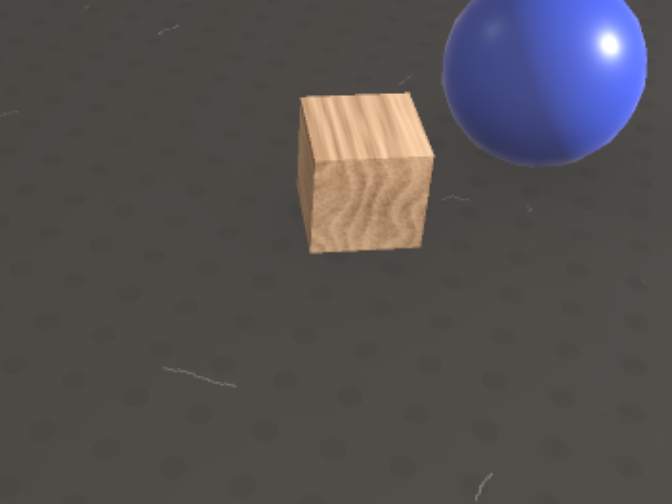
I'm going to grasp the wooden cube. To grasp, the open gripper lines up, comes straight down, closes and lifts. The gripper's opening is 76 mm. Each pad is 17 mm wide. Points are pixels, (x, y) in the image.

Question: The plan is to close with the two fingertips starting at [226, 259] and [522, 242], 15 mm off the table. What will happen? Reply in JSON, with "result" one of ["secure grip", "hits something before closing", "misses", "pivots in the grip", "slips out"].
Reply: {"result": "misses"}
